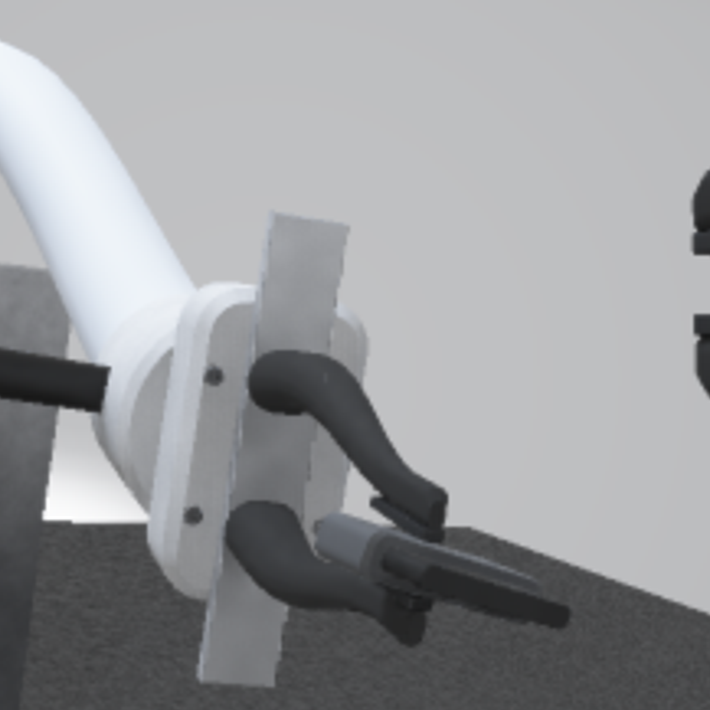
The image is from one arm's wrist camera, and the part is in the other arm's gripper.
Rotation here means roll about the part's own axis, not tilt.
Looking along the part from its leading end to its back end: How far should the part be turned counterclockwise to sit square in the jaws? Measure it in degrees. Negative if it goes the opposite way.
12.8

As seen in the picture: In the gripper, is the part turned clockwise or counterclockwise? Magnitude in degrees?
12.8° clockwise

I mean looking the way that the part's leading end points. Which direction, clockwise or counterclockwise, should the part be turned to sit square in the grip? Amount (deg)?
12.8° clockwise
